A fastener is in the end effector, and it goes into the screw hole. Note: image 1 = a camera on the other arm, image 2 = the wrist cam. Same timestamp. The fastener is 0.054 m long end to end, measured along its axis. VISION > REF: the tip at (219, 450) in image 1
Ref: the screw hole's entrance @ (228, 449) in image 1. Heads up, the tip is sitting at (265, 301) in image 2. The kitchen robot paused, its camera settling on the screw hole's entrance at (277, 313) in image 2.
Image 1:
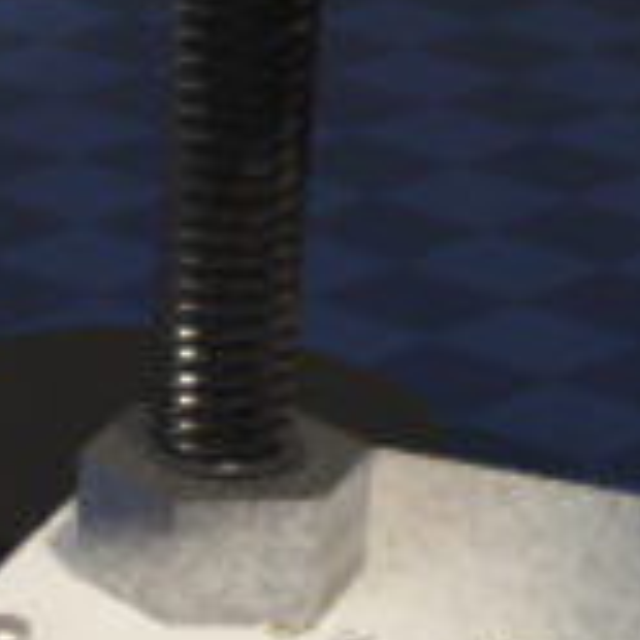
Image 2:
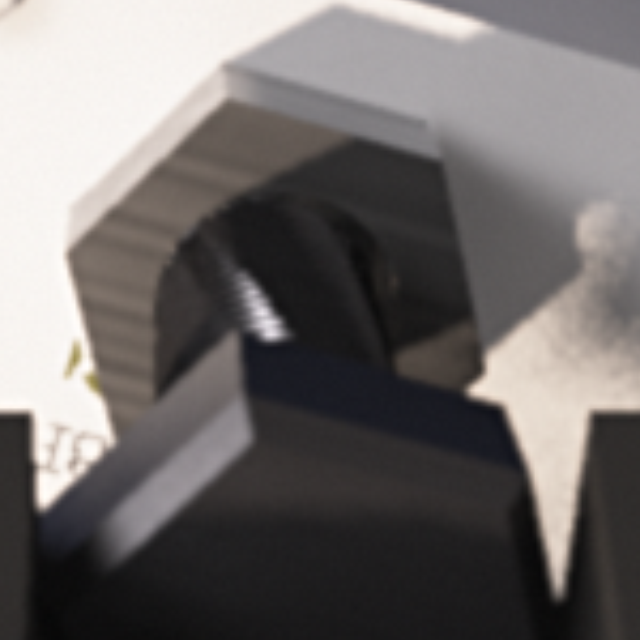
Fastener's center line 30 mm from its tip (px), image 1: (240, 84)
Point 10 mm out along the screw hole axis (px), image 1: (235, 331)
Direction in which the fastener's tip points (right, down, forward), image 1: [-0.04, 0.86, 0.51]
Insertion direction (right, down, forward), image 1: [-0.04, 0.86, 0.51]
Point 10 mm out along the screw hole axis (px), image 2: (283, 364)
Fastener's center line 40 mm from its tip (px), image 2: (295, 550)
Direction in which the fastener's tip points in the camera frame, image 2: [0.00, -0.38, 0.92]
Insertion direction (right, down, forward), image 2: [0.00, -0.38, 0.92]
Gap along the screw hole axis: 0.1 mm
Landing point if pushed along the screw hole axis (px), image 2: (264, 301)
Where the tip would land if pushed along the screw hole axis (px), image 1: (218, 452)

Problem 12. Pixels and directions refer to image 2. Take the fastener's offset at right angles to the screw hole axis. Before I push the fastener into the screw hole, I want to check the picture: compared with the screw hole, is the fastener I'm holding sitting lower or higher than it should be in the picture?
higher

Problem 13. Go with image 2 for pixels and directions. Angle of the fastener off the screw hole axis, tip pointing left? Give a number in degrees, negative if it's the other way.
0

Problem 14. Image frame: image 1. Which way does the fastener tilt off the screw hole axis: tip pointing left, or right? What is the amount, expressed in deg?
0°

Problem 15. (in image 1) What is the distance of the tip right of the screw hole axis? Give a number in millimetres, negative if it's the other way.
-0.7
